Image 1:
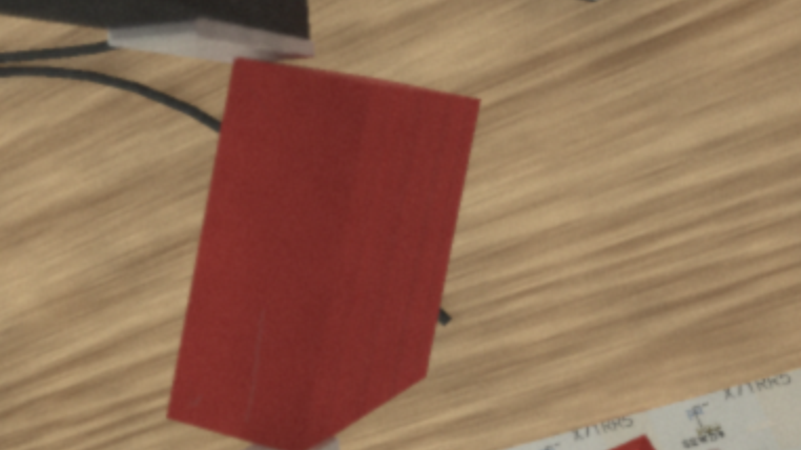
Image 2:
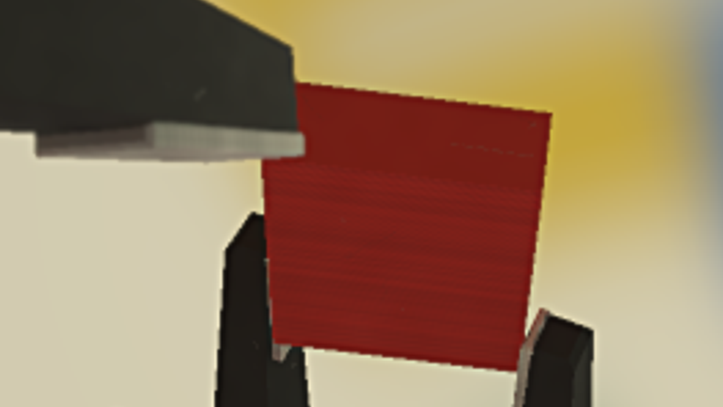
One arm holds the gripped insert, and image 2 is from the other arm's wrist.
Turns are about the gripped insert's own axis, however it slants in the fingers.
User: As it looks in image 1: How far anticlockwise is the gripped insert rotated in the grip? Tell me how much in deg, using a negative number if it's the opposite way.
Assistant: -15
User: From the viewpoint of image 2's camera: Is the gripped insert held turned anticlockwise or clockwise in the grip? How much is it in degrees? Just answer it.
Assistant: Anticlockwise, 15°
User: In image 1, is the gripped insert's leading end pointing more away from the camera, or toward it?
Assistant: Away
